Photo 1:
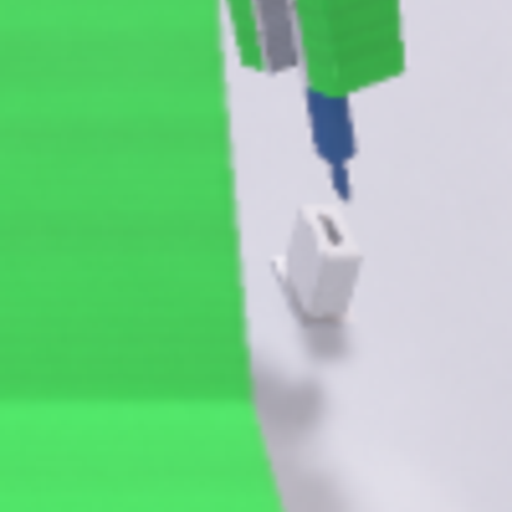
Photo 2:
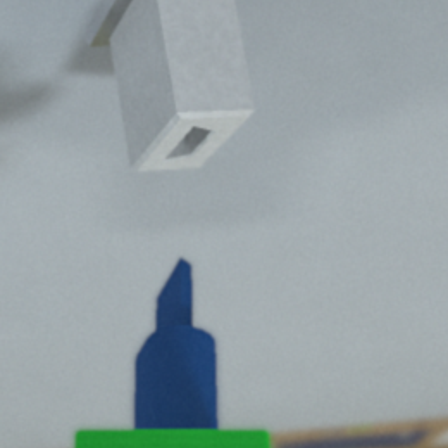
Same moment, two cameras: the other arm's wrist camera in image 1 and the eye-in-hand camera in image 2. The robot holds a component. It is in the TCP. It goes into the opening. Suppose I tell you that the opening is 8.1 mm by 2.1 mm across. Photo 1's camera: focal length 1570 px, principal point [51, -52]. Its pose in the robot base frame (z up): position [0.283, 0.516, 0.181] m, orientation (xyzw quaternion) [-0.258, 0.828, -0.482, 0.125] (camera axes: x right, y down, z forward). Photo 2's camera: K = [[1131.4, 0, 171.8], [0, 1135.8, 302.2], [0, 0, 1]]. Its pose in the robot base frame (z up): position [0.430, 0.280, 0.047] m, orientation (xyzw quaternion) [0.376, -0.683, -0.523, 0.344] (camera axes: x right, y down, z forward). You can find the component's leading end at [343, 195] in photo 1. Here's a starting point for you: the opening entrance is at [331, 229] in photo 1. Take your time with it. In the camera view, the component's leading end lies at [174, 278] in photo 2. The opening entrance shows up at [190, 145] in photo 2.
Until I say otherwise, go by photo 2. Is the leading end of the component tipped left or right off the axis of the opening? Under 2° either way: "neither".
right

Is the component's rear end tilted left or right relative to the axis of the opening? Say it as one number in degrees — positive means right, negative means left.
-7

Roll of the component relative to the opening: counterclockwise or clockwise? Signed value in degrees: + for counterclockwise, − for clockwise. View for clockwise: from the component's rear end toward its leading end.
-3

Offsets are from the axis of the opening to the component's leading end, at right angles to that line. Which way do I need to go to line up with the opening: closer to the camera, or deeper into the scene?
Closer to the camera.

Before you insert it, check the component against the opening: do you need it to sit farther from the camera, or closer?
Closer

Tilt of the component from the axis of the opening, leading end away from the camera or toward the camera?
away

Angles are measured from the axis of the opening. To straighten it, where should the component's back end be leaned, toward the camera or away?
It should be leaned away from the camera.
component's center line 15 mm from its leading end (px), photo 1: [328, 107]
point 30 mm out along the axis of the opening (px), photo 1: [372, 79]
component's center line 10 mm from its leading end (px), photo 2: [175, 379]
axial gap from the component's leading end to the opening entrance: 10 mm
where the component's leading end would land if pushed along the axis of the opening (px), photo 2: [155, 163]
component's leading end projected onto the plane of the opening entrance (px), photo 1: [329, 246]

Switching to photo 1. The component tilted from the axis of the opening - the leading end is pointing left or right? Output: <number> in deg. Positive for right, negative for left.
23

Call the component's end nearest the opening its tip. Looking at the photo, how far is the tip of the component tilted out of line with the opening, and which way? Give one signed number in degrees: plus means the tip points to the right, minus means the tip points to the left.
23°

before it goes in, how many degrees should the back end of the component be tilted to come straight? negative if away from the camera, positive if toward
+10°

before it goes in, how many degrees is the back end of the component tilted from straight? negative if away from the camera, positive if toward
-10°
